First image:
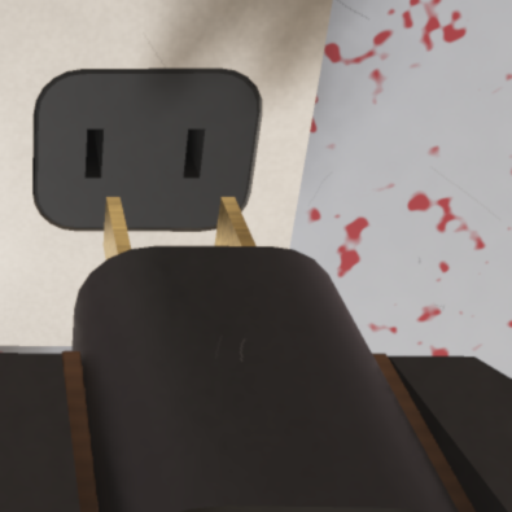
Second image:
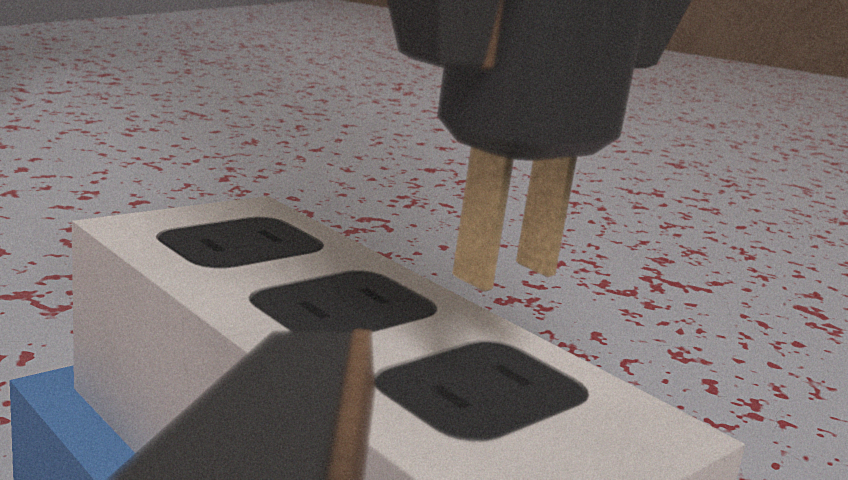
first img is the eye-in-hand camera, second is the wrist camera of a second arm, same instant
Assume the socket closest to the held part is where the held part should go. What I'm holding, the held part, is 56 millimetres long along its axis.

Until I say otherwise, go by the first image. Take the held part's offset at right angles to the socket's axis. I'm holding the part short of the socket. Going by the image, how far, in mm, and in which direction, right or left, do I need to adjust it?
0.7 mm, left
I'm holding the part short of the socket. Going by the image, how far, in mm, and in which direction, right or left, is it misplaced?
0.7 mm, right
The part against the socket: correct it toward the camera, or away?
toward the camera
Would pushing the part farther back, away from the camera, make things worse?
Yes
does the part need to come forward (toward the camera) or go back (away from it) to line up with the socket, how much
forward, 0.6 mm
